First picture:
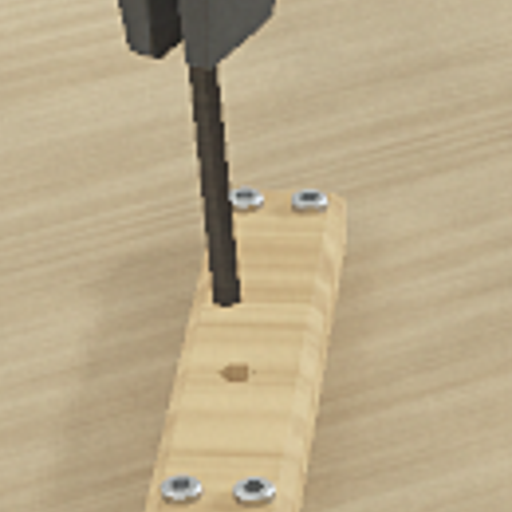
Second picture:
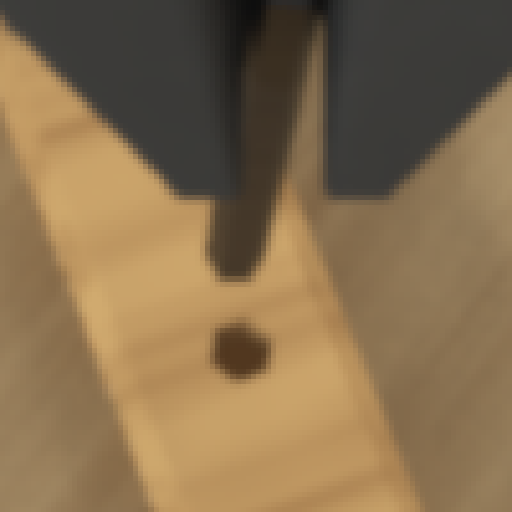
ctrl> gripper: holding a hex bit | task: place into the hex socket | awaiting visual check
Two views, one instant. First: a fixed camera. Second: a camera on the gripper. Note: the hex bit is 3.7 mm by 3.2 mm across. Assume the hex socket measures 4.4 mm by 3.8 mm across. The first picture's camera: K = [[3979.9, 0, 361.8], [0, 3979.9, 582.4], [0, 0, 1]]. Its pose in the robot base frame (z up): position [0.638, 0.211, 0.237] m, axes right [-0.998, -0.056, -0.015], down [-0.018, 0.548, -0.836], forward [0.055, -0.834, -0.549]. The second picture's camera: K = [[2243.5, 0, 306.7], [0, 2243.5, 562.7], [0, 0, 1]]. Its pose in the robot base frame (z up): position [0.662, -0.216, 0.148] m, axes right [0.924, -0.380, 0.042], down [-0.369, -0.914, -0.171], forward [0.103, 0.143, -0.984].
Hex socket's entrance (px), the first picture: [237, 372]
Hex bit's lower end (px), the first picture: [227, 301]
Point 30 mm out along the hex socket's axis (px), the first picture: [228, 137]
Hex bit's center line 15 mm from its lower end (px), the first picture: [214, 182]
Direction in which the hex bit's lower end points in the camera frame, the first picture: [0.07, 0.84, 0.55]
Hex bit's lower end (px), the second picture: [234, 257]
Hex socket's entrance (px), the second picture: [241, 349]
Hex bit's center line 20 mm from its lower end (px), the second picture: [259, 129]
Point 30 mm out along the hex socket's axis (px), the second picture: [248, 194]
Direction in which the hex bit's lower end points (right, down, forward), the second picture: [-0.09, 0.19, 0.98]
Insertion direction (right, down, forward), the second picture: [-0.04, 0.17, 0.98]
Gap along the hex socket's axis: 10.9 mm
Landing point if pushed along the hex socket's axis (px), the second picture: [233, 308]
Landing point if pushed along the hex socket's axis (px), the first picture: [230, 384]

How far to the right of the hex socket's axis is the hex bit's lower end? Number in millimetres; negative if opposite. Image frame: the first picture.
-0.8

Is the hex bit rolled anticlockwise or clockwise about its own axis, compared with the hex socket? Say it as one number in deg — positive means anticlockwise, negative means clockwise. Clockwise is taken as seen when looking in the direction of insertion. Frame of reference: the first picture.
-21.1

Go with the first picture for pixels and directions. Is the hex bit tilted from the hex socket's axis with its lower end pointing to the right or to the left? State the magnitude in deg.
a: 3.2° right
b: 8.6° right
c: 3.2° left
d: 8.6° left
a

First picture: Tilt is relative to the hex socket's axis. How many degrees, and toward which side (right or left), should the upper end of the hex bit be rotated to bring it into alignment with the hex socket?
3.2° to the right

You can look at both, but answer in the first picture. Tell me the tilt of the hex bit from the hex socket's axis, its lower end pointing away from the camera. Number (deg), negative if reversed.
-0.3

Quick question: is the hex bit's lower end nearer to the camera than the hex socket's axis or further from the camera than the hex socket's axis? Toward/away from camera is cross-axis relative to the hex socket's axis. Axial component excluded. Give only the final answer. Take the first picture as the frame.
Nearer

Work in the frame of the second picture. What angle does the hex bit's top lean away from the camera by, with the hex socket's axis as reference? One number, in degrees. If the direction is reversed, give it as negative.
1.4
